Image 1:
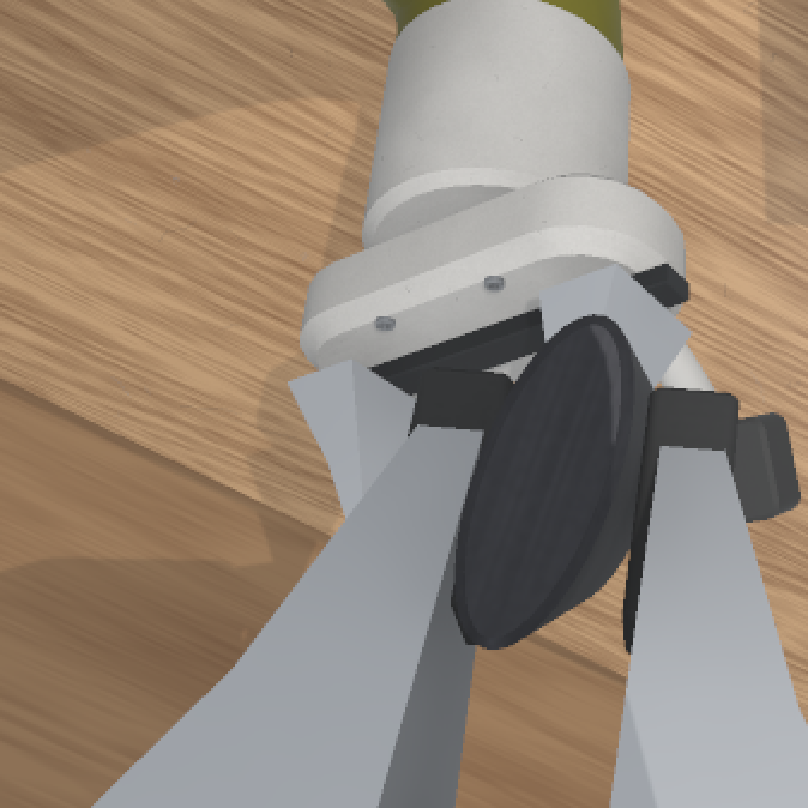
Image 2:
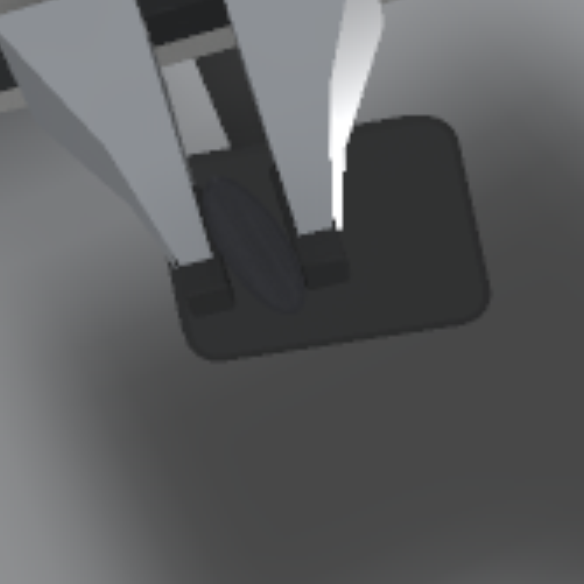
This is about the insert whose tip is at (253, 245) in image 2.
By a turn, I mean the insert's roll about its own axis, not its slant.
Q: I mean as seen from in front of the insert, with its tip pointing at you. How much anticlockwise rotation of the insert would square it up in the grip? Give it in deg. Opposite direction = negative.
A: -14.2
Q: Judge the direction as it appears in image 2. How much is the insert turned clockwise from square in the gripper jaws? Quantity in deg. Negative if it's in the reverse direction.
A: -14.2
